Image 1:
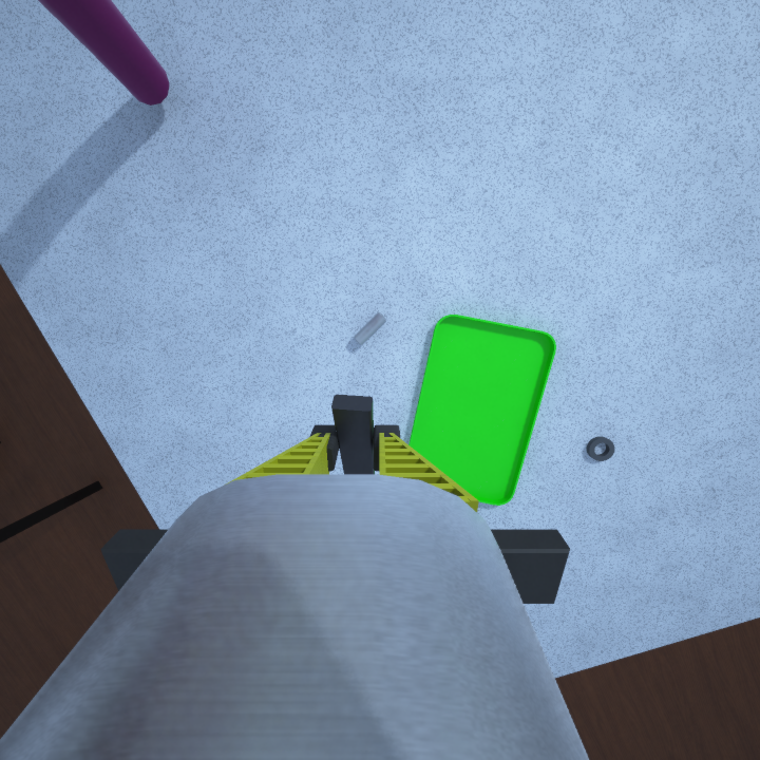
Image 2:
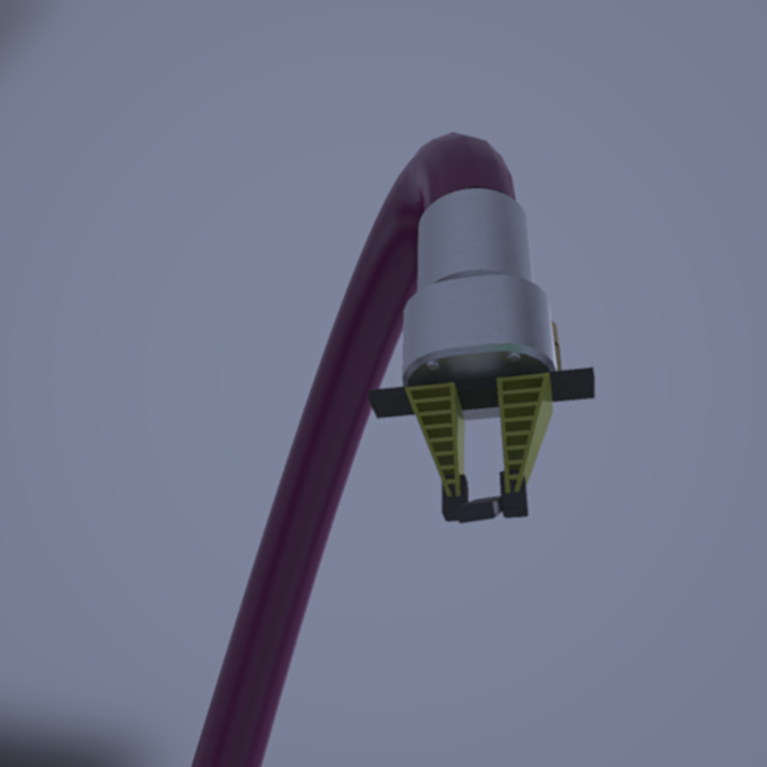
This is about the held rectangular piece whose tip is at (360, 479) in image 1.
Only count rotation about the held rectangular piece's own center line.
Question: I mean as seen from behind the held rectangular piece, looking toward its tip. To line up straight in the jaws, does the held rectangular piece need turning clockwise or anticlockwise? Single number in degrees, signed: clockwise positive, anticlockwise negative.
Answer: -5
